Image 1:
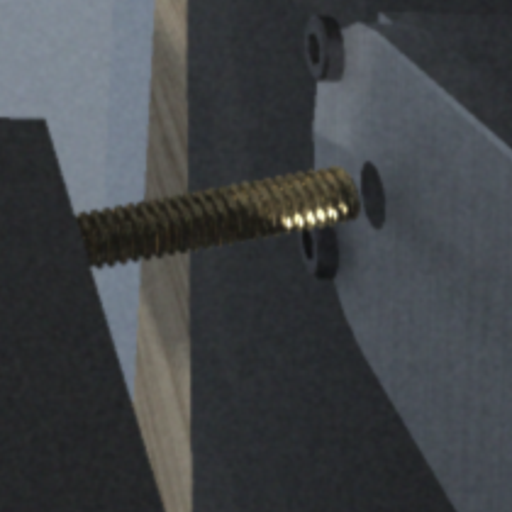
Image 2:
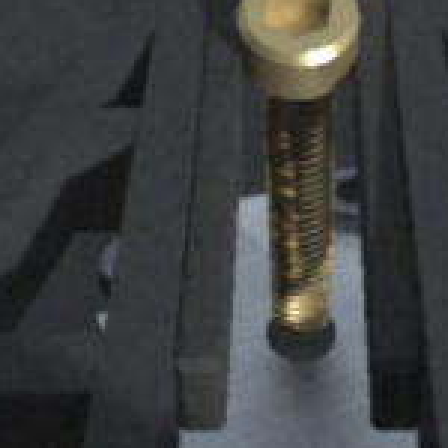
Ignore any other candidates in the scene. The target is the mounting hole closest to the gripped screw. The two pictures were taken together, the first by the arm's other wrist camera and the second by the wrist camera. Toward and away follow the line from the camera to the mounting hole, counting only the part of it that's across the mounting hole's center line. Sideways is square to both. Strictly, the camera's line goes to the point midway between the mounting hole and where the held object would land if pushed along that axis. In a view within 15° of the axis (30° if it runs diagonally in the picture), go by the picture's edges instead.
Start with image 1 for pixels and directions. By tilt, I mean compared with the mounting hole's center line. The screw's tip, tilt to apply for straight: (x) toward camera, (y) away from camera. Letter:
x
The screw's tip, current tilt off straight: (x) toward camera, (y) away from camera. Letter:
y
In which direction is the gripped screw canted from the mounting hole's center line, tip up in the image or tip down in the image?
up
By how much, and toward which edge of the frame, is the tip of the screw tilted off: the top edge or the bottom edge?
10° toward the top edge
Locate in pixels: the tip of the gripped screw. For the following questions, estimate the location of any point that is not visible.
[346, 192]
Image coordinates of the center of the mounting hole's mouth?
[372, 195]
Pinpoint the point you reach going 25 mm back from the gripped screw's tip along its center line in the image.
[99, 238]
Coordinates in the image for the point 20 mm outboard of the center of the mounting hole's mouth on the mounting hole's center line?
[162, 188]
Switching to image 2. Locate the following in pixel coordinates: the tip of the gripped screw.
[300, 310]
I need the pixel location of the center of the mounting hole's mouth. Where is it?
[300, 332]
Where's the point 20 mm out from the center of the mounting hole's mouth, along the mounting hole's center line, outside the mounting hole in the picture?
[300, 152]
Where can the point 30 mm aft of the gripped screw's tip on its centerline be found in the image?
[299, 93]
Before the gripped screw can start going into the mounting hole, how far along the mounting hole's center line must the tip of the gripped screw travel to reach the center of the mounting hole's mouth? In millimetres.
2.4 mm
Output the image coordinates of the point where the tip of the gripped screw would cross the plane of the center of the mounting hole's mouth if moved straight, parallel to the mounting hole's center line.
[300, 330]
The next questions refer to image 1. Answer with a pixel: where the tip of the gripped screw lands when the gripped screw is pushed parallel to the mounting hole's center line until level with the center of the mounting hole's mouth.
[372, 193]
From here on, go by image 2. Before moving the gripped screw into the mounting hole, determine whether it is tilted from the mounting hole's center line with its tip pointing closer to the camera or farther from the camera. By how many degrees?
farther, 13°
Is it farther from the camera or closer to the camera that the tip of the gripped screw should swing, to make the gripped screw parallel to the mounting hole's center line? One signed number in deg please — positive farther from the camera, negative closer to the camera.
-13
